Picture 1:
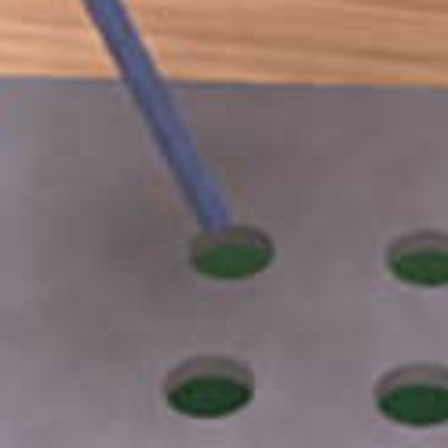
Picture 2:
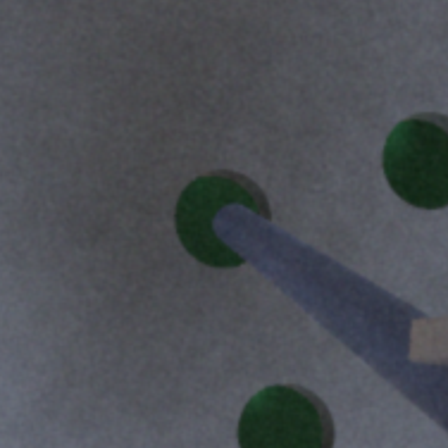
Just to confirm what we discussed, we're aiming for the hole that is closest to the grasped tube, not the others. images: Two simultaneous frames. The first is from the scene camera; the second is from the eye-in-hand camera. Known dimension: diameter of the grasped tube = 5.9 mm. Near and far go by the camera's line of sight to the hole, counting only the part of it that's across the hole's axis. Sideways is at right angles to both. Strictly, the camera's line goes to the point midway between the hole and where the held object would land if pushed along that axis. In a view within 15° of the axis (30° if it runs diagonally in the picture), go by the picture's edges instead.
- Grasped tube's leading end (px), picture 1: [215, 217]
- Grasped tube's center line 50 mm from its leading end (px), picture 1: [114, 25]
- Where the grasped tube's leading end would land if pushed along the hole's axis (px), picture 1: [217, 257]
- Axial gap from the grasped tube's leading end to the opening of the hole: 8.8 mm
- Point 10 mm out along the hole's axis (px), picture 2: [246, 206]
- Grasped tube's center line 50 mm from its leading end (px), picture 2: [290, 264]
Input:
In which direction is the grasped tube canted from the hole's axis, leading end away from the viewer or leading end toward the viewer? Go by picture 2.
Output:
Away
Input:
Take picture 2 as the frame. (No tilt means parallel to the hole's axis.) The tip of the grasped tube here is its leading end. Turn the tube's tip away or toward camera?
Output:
toward
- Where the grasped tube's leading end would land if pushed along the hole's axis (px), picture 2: [213, 234]
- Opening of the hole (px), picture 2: [223, 219]
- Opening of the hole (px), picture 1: [230, 251]
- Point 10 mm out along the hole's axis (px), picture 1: [228, 205]
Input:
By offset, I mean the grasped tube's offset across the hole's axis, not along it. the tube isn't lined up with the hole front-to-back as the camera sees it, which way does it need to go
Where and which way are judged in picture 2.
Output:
back, away from the camera
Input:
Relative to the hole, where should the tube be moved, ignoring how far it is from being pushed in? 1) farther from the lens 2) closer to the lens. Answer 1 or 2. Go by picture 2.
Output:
1
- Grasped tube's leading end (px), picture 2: [233, 223]
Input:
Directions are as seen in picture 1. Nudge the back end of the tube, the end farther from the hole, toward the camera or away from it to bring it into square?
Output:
Away from it
